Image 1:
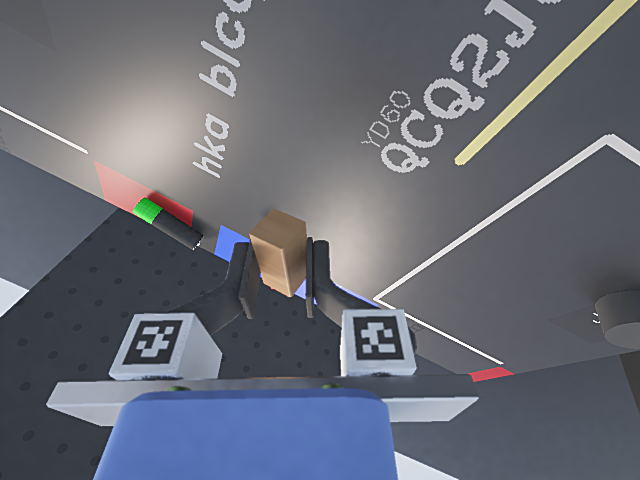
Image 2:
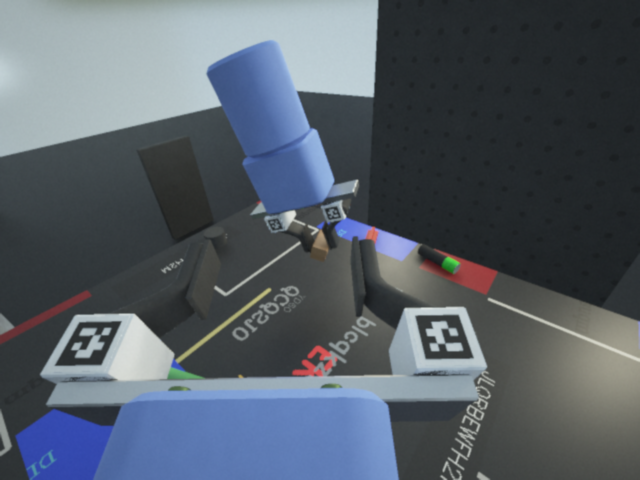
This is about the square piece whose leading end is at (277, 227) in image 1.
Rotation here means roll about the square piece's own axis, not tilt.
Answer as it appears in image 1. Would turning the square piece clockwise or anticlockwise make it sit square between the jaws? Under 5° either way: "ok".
anticlockwise
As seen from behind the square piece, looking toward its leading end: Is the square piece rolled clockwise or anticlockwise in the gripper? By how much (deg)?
32° anticlockwise
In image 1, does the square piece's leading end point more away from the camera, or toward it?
toward
